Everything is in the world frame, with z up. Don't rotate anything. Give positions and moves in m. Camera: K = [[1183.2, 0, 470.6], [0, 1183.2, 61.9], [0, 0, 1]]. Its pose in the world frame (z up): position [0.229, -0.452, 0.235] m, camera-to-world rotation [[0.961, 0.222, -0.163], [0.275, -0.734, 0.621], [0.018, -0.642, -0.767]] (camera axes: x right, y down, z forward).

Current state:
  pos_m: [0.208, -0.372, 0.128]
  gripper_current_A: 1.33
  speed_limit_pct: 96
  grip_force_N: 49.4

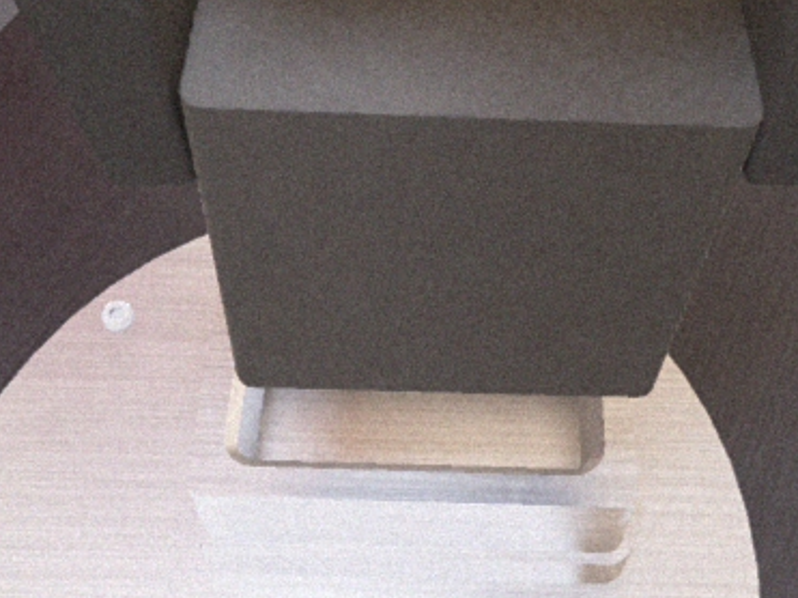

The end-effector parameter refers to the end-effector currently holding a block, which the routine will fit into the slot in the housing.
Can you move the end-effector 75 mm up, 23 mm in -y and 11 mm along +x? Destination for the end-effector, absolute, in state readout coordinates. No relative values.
[0.219, -0.395, 0.203]
